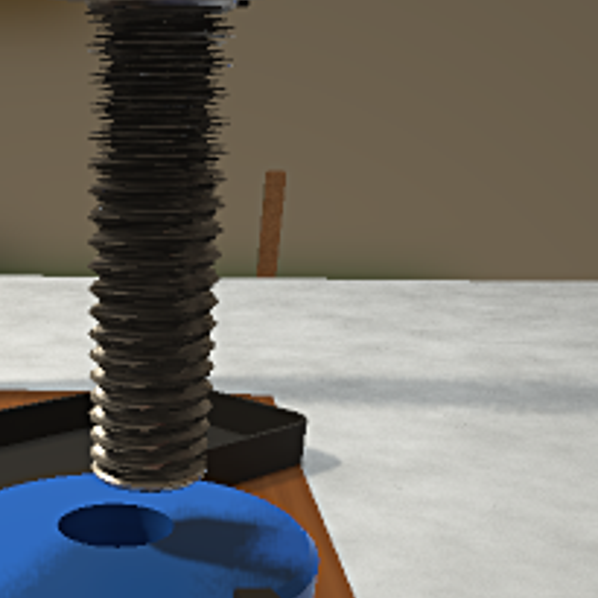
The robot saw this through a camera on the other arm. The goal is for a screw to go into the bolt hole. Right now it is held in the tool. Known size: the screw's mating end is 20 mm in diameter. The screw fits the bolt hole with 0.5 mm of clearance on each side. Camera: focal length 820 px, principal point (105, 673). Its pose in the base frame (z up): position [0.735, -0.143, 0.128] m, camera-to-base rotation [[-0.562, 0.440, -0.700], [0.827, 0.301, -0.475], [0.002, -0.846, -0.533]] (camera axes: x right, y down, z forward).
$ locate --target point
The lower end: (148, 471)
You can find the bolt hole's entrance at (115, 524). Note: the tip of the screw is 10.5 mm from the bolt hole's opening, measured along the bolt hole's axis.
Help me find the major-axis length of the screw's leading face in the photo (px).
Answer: 106 px

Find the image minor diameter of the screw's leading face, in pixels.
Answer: 40 px

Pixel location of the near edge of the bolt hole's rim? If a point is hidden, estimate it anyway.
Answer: (114, 547)

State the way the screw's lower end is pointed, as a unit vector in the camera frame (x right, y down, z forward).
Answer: [0.00, 0.81, 0.58]

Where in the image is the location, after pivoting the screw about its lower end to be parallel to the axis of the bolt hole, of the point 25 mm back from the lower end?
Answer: (153, 313)

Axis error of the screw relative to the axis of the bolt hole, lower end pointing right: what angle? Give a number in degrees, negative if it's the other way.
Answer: 0

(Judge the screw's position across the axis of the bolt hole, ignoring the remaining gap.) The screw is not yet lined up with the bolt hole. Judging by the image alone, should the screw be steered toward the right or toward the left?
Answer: Toward the left

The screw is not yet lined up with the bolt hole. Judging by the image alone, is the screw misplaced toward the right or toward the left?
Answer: Toward the right

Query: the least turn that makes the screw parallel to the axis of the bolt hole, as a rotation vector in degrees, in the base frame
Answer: [2, -3, 0]

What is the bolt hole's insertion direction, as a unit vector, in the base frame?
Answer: [0.00, 0.00, -1.00]

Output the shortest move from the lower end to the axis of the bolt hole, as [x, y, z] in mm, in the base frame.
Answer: [1.4, -5.7, 0.0]
